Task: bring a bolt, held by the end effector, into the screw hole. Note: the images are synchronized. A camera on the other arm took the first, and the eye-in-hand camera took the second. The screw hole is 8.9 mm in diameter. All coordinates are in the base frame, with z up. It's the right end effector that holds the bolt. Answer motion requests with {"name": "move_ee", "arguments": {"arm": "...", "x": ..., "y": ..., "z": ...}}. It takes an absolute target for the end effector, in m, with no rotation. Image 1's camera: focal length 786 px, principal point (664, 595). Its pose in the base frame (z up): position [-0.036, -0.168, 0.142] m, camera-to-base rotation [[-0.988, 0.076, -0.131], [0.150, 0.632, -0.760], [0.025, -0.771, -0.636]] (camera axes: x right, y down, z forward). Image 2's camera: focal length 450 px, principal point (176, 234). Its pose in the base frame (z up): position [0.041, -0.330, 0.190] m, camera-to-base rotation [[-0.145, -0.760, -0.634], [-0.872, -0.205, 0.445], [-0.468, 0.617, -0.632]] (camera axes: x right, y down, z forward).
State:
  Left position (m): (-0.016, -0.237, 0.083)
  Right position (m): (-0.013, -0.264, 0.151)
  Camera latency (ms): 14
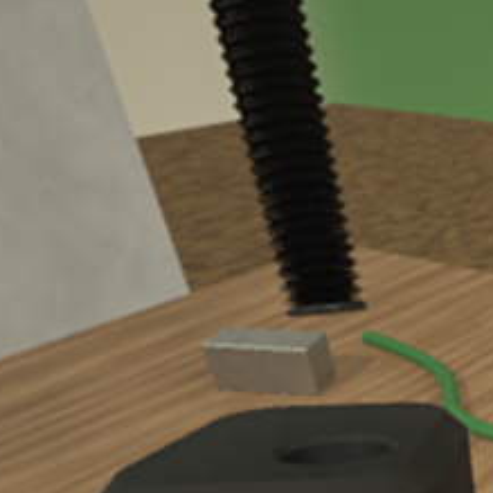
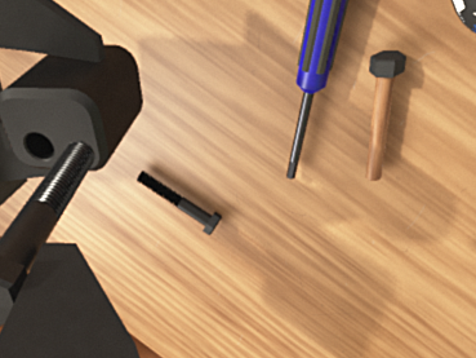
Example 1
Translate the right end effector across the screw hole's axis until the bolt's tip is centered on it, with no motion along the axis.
{"name": "move_ee", "arguments": {"arm": "right", "x": -0.016, "y": -0.246, "z": 0.156}}
